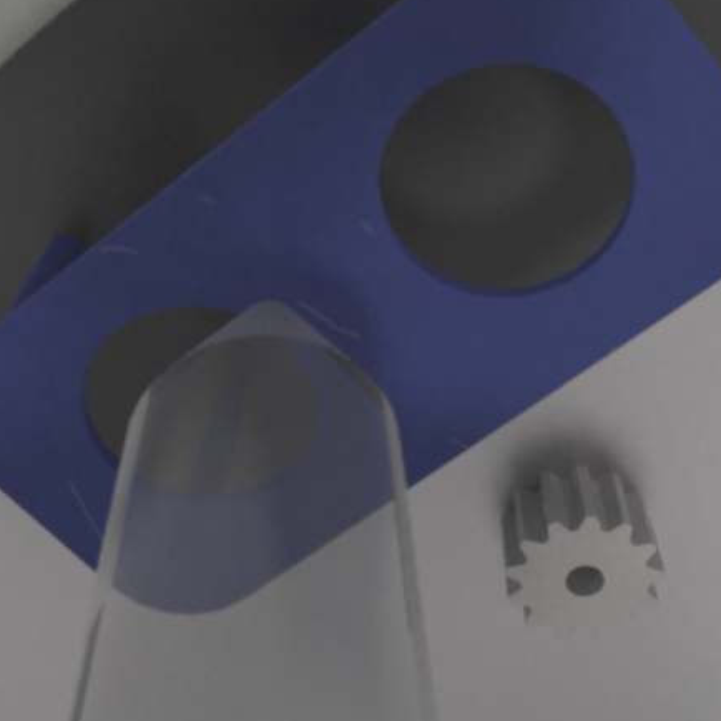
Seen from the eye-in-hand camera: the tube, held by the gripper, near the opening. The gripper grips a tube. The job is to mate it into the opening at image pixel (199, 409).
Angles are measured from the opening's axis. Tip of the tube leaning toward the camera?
No
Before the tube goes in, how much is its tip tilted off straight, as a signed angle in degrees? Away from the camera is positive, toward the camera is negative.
+2°
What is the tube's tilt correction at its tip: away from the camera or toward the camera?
The tip needs 2° toward the camera.
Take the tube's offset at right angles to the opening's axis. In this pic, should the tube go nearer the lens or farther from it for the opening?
Farther
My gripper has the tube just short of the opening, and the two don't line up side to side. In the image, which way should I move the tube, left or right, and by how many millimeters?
Left, 4.9 mm
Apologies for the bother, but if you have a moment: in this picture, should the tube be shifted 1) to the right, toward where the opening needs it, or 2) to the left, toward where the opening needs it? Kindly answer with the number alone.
2
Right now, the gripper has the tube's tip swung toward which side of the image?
Left
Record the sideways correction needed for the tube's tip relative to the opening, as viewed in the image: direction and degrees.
Right, 5°
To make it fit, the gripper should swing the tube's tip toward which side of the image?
Right
